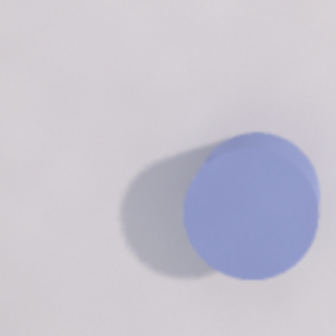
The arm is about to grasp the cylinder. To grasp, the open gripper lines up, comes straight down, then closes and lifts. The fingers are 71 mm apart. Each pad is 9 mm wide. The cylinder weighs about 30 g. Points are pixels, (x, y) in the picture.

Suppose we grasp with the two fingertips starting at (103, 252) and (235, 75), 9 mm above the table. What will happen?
The fingers miss it, and close on air.
